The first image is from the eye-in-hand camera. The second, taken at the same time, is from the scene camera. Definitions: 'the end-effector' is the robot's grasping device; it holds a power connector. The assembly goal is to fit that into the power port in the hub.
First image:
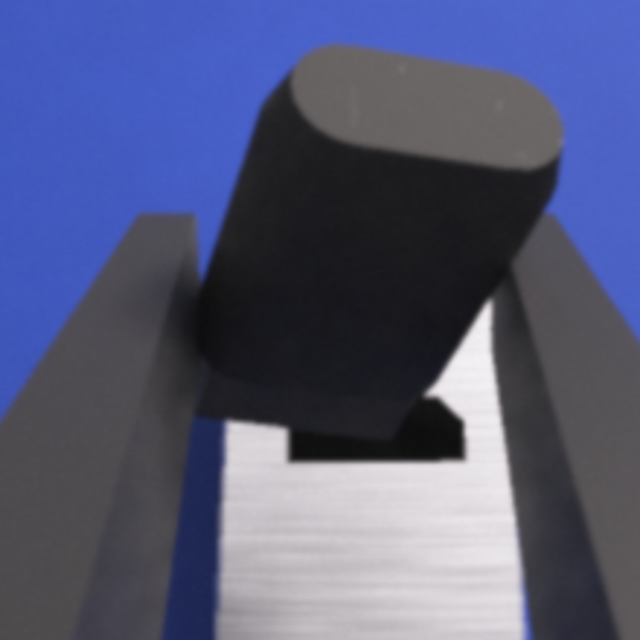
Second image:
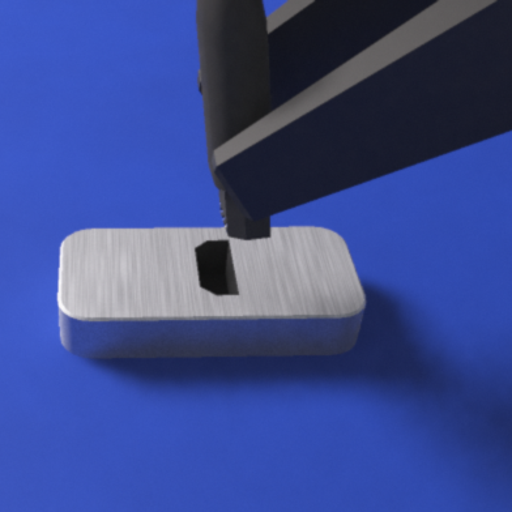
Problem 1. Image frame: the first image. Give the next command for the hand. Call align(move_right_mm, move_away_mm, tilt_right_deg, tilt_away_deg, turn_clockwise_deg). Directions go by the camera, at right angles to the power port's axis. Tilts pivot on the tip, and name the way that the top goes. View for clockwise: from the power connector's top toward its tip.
align(10.4, 4.1, -15, -7, 0)

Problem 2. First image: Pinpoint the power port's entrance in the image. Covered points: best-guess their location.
[376, 429]

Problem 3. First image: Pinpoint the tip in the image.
[293, 395]

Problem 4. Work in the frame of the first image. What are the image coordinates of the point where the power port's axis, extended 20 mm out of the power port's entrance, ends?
[379, 369]

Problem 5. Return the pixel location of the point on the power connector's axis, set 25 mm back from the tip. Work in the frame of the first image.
[347, 281]

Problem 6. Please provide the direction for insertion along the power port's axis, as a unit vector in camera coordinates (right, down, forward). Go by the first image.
[0.00, 0.66, 0.75]

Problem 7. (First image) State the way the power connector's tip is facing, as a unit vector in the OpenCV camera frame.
[-0.26, 0.72, 0.64]

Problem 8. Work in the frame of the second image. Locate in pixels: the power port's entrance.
[215, 266]

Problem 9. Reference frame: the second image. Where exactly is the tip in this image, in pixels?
[243, 222]

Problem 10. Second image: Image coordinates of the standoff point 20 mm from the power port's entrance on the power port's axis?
[221, 204]

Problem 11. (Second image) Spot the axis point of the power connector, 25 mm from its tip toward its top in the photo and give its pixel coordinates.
[236, 121]

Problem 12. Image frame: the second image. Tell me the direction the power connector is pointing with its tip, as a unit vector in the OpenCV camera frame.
[0.12, 0.89, 0.44]

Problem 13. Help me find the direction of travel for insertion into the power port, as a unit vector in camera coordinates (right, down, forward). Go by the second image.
[-0.01, 0.75, 0.66]

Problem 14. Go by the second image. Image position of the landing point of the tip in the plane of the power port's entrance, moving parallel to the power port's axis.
[235, 291]

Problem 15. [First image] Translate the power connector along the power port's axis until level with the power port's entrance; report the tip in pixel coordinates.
[298, 458]

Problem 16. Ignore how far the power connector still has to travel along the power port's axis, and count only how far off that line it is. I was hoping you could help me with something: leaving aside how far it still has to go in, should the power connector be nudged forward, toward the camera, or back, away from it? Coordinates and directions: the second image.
back

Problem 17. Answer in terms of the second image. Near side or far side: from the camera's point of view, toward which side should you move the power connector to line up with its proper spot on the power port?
Far side
